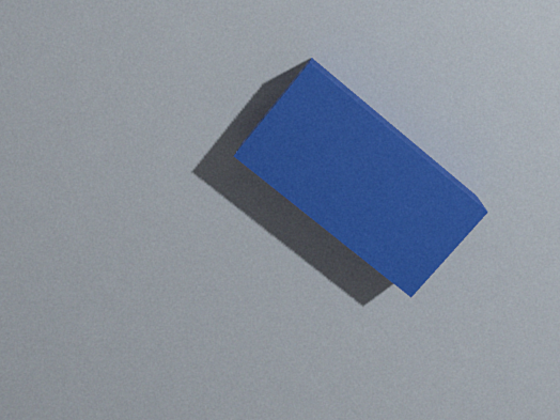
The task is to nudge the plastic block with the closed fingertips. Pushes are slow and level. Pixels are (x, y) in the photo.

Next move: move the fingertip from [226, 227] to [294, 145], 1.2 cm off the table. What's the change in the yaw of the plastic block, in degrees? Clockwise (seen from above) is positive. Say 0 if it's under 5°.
21
